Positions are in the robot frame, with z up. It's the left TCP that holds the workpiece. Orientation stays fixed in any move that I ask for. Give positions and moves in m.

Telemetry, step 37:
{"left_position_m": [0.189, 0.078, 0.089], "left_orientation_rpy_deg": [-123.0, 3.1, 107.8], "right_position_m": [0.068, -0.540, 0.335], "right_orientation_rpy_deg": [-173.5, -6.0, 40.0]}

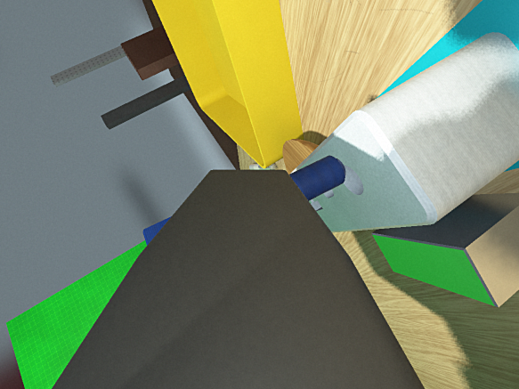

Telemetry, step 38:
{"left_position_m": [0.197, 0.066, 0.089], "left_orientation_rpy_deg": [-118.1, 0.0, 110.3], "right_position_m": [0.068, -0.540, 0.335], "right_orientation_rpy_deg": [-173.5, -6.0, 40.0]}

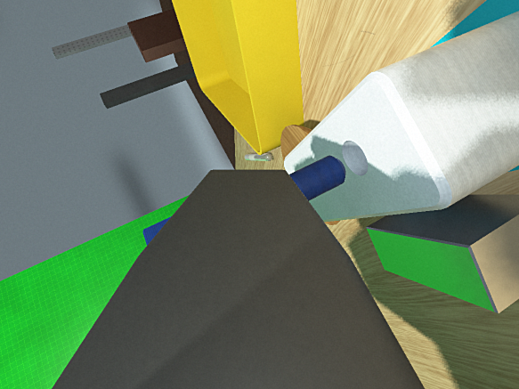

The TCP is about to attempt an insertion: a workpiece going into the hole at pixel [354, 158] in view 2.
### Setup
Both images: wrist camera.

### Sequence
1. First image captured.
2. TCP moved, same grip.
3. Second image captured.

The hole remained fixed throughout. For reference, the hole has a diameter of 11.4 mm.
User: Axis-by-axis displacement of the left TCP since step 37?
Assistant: [0.008, -0.012, 0.000]

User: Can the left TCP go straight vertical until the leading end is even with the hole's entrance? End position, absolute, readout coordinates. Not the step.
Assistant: [0.197, 0.066, 0.083]
